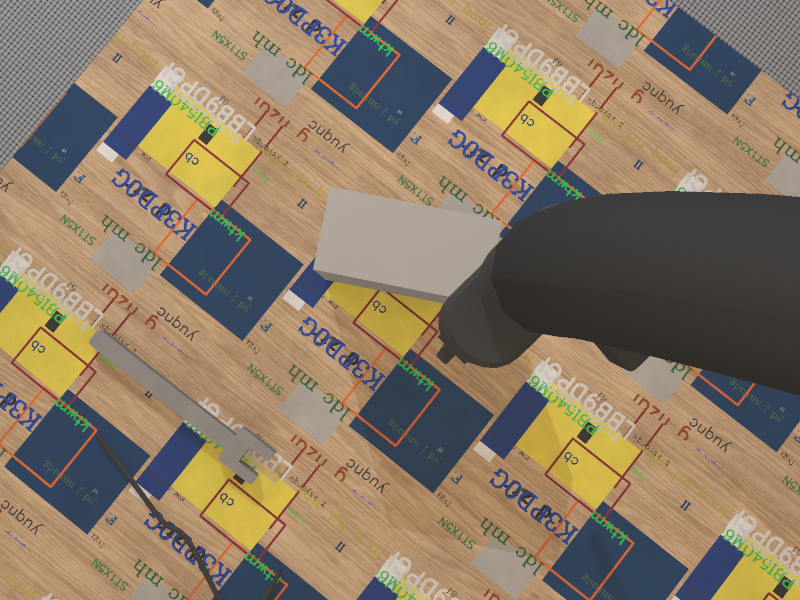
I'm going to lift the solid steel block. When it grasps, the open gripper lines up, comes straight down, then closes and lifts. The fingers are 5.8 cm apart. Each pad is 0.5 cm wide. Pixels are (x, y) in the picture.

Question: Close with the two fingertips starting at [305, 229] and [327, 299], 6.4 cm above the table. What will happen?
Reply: It slips out of the fingers as they lift.
